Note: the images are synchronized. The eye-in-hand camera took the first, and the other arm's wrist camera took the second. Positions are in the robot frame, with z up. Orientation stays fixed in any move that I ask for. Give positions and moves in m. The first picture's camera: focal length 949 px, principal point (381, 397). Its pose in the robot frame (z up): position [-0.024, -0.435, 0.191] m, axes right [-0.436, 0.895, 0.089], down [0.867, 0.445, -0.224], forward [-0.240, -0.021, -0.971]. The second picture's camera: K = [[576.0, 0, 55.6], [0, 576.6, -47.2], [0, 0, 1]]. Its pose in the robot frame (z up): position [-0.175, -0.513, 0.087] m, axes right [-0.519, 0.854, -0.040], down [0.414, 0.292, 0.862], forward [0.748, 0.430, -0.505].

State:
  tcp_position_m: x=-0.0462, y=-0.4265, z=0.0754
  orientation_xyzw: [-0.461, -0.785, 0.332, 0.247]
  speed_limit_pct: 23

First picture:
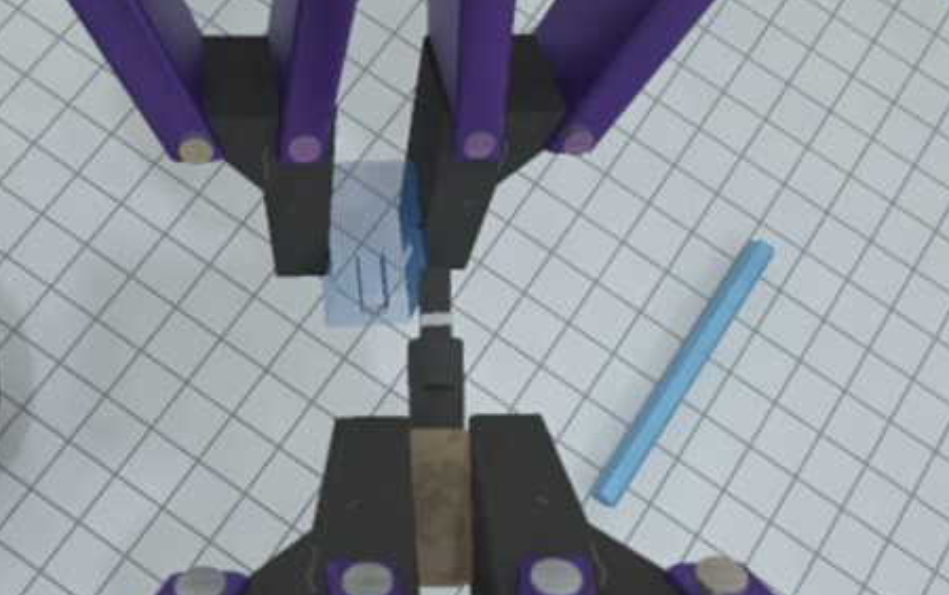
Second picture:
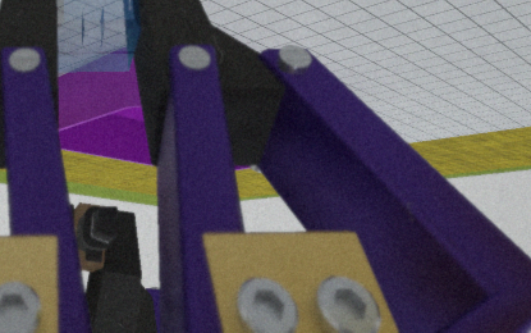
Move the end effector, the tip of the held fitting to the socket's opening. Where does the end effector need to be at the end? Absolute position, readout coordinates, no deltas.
x=-0.0506, y=-0.4339, z=0.0384
